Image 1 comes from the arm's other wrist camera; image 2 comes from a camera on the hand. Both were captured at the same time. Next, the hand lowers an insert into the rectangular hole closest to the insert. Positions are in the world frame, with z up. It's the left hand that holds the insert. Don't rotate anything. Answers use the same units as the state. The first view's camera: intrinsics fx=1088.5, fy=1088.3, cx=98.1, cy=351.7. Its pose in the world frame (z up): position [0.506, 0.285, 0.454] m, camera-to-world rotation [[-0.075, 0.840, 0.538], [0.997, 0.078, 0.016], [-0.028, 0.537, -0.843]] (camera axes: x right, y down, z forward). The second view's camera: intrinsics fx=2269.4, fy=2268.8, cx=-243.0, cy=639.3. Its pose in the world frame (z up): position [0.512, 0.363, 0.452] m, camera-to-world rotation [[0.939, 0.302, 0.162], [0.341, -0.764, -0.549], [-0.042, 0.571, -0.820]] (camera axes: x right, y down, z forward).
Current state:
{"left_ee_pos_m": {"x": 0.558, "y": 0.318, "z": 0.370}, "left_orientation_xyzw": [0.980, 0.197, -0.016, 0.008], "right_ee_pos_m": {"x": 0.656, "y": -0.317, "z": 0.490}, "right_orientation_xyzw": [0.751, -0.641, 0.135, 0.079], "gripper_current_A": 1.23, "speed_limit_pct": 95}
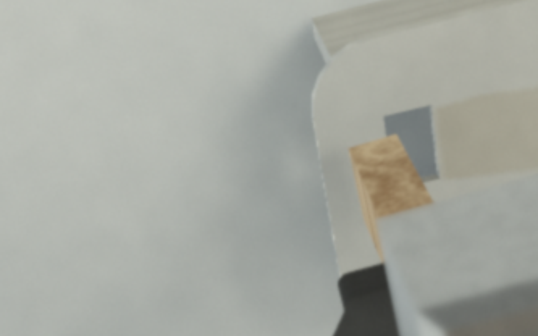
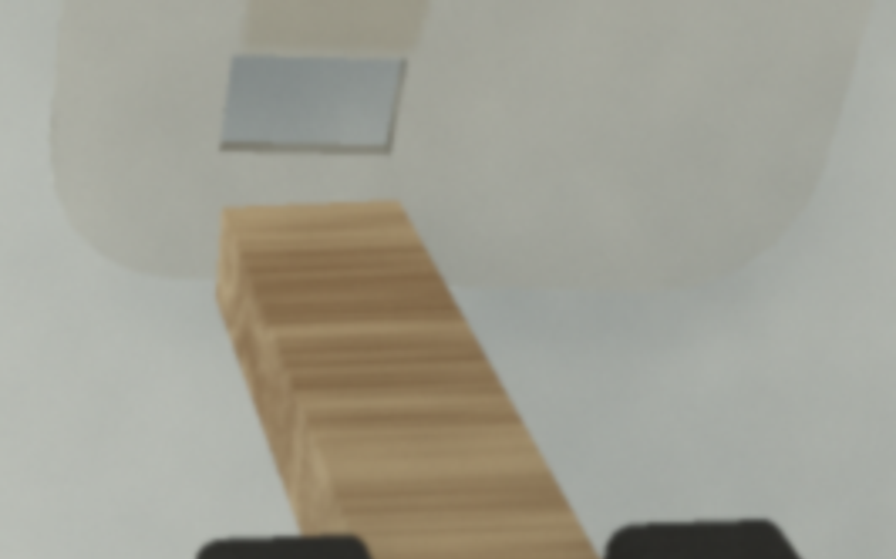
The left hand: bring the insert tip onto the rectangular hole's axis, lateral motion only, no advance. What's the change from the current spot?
{"x": -0.001, "y": 0.005, "z": 0.000}
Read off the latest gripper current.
1.23 A
